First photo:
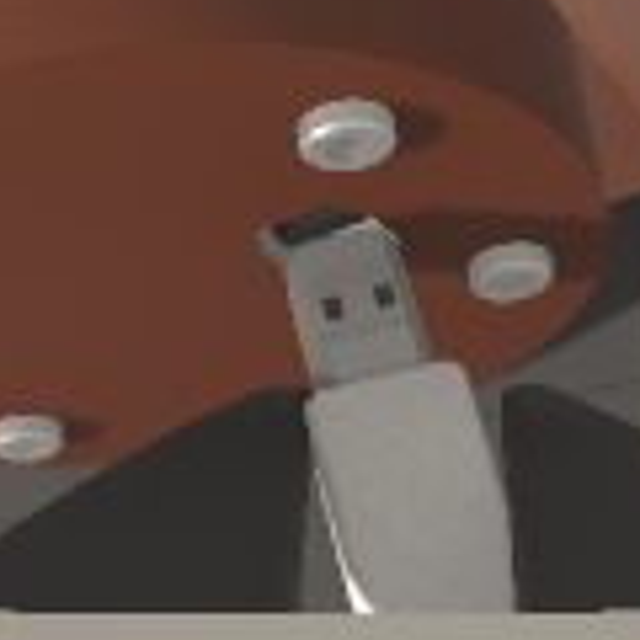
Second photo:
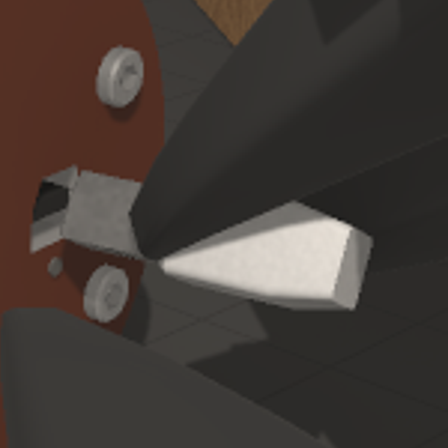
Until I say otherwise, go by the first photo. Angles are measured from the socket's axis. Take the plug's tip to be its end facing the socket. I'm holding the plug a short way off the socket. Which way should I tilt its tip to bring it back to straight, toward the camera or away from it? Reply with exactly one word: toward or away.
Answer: toward

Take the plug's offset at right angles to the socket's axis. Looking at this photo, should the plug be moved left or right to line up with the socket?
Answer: It should be moved left.

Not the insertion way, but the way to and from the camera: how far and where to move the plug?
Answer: 0.7 mm farther from the camera

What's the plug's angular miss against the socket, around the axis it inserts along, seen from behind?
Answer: 28 degrees clockwise

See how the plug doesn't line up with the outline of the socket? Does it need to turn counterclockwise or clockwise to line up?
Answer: counterclockwise

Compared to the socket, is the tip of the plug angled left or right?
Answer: Left.

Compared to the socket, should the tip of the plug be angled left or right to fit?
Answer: Right.
